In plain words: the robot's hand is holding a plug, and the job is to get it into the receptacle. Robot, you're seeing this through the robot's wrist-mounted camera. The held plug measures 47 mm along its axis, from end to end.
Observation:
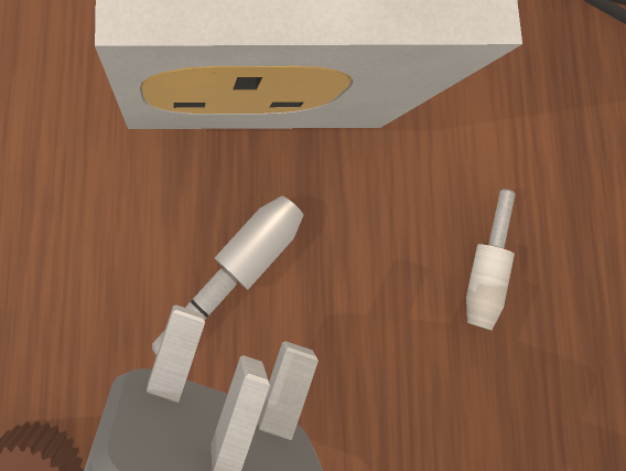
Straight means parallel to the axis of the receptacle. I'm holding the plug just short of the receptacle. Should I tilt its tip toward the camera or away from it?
Away from the camera.
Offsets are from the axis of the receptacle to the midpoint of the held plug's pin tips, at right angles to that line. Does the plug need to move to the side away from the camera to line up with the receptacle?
Yes
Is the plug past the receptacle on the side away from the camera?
No
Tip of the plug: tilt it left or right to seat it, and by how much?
Left by 19.9°
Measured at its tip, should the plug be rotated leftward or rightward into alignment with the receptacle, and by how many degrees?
Leftward, 19.9°
